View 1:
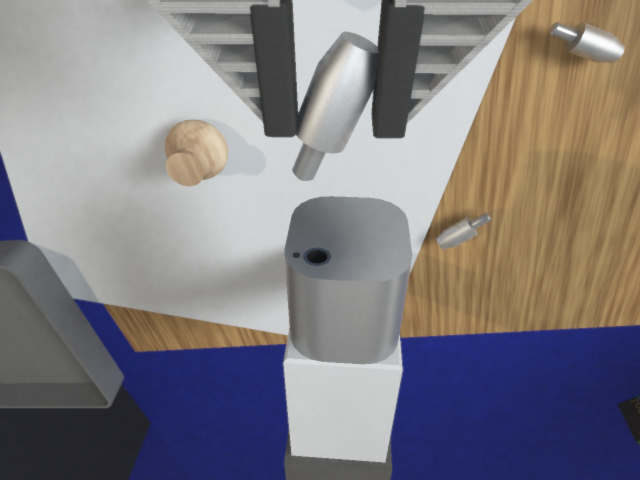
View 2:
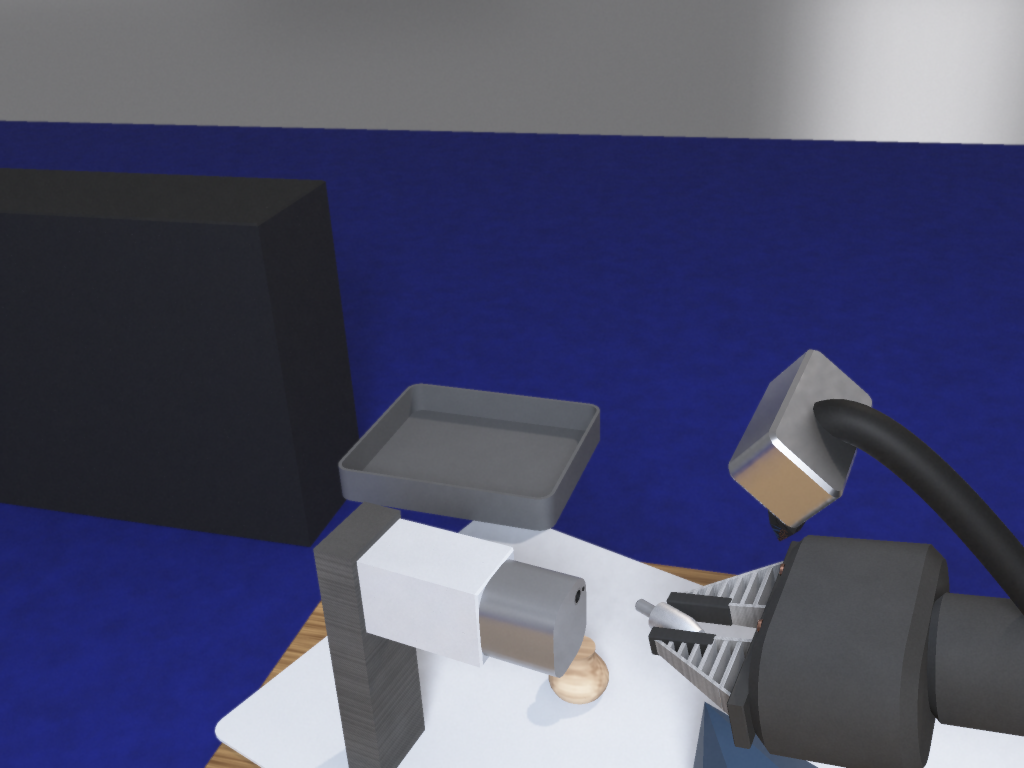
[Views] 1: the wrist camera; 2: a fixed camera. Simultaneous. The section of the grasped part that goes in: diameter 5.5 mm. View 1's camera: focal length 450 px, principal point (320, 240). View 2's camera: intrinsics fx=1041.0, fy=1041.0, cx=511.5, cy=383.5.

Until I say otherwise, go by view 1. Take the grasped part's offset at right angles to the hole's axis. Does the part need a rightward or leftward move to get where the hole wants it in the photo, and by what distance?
Rightward, 3.4 mm
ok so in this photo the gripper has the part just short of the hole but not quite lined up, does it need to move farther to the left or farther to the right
farther to the right
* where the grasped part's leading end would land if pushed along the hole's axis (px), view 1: (304, 260)
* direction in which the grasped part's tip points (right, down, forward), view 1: [-0.37, 0.69, 0.62]
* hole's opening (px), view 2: (577, 596)
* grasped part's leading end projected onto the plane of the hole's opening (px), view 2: (580, 588)
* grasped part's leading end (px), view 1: (302, 175)
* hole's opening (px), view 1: (317, 256)
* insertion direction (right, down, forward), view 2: [-0.90, -0.16, 0.41]
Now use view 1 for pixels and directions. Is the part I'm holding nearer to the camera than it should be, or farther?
It's nearer than it should be.
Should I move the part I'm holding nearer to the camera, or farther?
I should move it farther.
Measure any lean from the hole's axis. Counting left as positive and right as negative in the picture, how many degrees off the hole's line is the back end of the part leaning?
-22°
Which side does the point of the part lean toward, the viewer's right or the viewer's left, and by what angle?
The viewer's left, 22°
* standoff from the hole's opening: 26.2 mm
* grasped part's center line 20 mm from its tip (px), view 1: (335, 99)
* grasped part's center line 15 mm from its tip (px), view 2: (665, 619)
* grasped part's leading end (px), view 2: (638, 603)
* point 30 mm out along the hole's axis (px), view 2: (644, 614)
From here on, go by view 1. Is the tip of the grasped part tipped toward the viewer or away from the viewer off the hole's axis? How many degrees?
4 deg away
